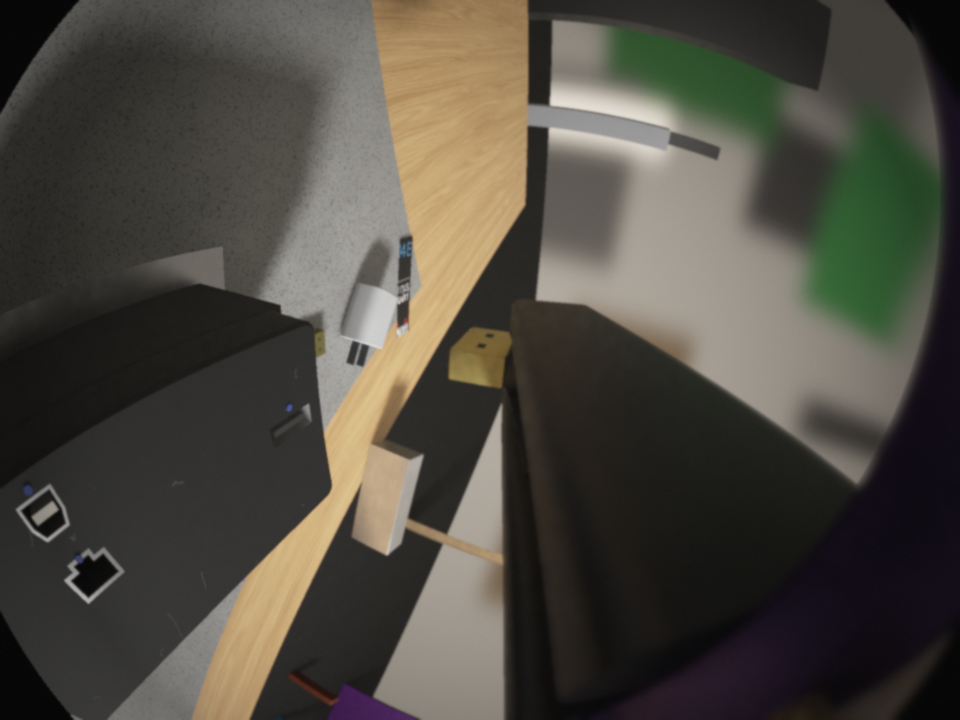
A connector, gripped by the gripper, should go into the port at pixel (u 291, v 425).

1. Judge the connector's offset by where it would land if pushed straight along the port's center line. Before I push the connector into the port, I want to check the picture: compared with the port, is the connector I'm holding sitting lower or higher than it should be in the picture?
higher
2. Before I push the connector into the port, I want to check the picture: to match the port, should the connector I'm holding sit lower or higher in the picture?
lower
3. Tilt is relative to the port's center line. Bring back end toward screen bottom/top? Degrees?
Toward screen bottom, 6.1°
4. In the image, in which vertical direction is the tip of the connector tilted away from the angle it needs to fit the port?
Down
